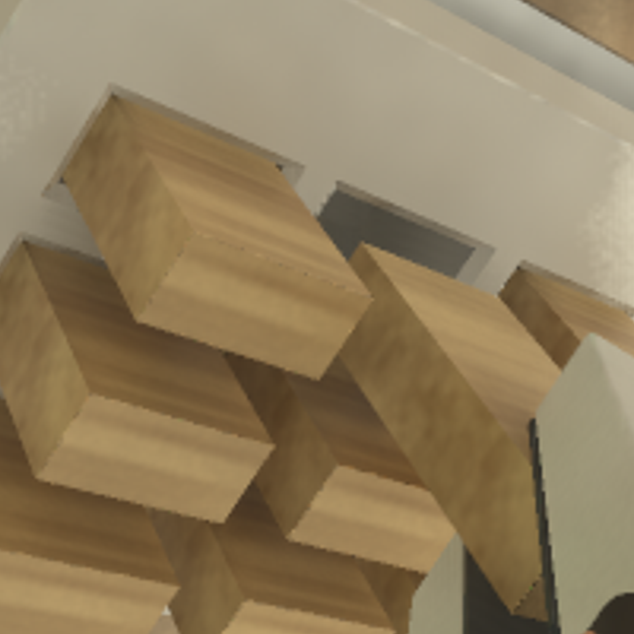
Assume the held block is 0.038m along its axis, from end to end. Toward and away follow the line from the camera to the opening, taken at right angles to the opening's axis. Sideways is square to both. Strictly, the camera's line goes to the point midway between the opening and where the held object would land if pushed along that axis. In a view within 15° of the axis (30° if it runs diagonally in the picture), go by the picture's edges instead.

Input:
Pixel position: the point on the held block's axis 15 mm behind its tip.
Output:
(482, 403)
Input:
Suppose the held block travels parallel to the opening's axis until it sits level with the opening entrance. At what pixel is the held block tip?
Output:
(382, 272)
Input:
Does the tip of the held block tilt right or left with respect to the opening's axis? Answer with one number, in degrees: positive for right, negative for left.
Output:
0.0
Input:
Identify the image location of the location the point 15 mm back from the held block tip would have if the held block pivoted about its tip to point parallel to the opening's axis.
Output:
(482, 403)
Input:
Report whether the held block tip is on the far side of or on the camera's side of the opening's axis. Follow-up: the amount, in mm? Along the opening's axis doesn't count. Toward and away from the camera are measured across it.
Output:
0 mm
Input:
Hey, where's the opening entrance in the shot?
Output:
(388, 264)
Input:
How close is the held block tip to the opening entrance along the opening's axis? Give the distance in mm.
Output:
6 mm
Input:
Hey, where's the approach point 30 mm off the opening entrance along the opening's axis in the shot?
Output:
(541, 463)
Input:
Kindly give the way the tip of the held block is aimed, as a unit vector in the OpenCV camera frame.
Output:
[-0.44, -0.48, 0.76]
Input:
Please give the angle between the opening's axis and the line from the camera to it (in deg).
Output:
41.1
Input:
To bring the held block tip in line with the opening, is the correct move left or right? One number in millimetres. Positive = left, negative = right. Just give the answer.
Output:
-1
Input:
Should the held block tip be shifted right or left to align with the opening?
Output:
right
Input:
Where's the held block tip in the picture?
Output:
(408, 305)
